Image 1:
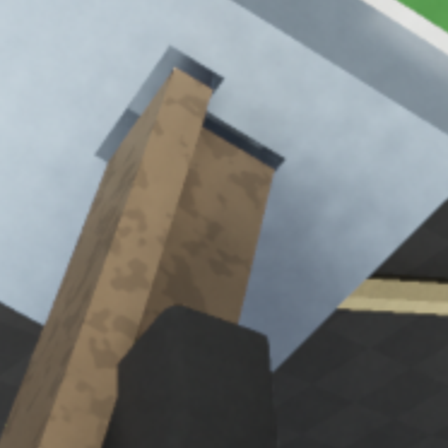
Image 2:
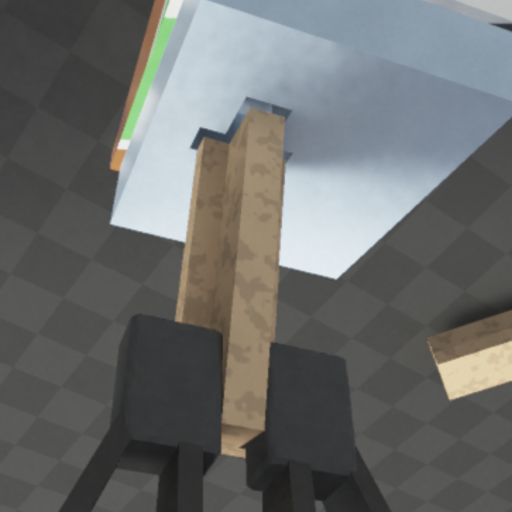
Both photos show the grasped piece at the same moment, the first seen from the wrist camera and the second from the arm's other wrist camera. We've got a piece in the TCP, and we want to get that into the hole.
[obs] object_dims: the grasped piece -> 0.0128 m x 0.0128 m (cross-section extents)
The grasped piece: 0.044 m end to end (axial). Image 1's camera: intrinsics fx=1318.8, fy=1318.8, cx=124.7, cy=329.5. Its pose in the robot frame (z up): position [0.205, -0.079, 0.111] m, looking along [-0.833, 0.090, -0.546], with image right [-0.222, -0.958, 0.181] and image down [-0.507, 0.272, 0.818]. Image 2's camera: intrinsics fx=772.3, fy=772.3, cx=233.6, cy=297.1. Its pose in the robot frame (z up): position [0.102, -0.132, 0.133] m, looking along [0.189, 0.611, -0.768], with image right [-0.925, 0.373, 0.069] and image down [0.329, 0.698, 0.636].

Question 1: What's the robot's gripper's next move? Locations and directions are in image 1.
It's lined up and straight, so slide it straight in.
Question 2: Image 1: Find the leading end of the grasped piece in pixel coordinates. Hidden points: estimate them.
(200, 152)
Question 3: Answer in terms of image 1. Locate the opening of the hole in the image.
(199, 142)
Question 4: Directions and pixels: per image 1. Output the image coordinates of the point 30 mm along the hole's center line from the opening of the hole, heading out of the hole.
(127, 375)
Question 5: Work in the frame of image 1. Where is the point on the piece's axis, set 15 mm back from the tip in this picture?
(167, 259)
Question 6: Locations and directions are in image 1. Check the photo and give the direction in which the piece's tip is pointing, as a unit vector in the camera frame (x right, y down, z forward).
[0.22, -0.68, 0.70]
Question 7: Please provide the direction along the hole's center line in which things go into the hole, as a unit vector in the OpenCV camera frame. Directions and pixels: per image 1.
[0.22, -0.68, 0.70]
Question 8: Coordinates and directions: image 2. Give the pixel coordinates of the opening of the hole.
(251, 133)
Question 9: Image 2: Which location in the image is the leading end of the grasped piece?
(251, 138)
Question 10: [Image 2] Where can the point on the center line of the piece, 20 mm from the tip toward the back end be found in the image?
(240, 261)
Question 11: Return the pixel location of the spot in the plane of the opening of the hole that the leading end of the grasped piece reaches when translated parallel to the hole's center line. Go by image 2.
(252, 132)
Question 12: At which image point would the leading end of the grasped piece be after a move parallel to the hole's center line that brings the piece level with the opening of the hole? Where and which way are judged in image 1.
(202, 145)
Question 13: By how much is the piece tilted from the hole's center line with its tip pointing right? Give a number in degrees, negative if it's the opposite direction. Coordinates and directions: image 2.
-0.1
